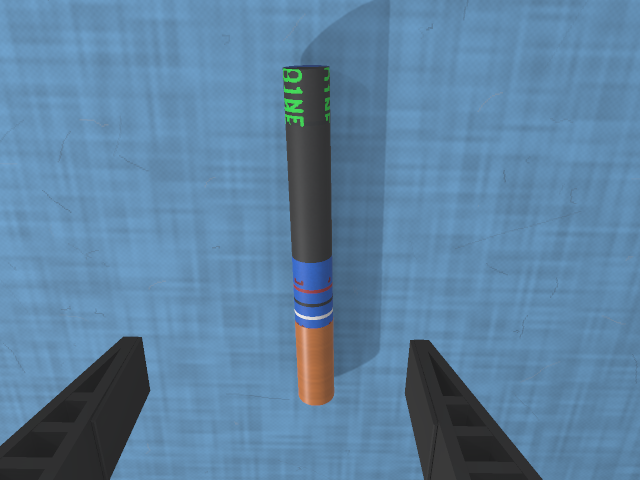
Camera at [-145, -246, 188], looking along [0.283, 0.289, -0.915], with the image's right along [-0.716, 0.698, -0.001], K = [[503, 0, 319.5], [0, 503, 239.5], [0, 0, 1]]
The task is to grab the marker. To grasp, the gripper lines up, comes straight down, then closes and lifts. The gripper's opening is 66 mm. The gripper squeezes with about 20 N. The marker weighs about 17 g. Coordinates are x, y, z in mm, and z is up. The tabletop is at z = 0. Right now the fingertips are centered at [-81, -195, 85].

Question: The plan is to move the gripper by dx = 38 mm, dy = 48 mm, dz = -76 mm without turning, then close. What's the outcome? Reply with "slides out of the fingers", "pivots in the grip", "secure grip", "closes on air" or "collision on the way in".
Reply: secure grip

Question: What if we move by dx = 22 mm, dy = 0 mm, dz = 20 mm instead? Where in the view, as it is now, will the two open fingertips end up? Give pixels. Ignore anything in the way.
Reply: [59, 474] and [347, 477]

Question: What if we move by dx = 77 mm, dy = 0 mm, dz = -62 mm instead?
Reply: [78, 375] and [239, 377]

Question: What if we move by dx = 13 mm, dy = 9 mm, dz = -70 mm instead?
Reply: [201, 284] and [369, 286]
